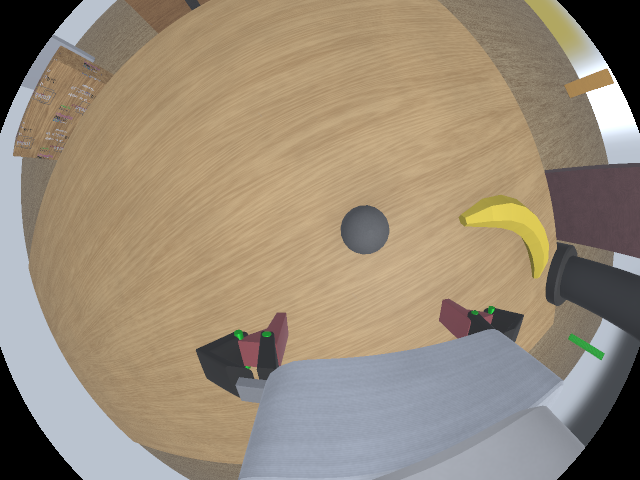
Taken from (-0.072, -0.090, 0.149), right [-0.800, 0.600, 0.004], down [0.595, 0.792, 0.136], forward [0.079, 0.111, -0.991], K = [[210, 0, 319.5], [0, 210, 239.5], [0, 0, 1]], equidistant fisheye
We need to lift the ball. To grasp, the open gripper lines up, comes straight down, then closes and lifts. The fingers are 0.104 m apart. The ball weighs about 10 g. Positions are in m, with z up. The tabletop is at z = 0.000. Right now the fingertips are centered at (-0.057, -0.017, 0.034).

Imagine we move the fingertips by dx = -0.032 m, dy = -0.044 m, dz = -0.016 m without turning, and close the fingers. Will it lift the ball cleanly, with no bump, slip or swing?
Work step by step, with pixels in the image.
Open fingertips: (286, 235) and (437, 230)
Their height above the table: 0.018 m
Way in: clear.
The fingers overlap it by 0.014 m from their tips.
Width at the pads: 0.030 m
Once gripped, the pads press on it about 10° from head-on.
Weight: about 10 g
Center of mass: (364, 229), 0.002 m horizontally from the middle of where it's gripped
The pads can hold that.
Answer: Yes.

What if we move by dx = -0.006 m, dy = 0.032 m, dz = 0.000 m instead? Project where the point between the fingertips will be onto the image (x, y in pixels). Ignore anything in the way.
(399, 344)

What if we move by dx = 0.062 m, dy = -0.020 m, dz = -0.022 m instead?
(280, 330)

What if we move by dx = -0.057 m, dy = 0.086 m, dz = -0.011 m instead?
(466, 334)

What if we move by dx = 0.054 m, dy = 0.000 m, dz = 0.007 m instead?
(301, 367)

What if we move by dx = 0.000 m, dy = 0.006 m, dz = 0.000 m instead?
(374, 326)

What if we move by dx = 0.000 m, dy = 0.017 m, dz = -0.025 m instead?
(374, 319)

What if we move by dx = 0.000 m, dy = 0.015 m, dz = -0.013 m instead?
(377, 325)
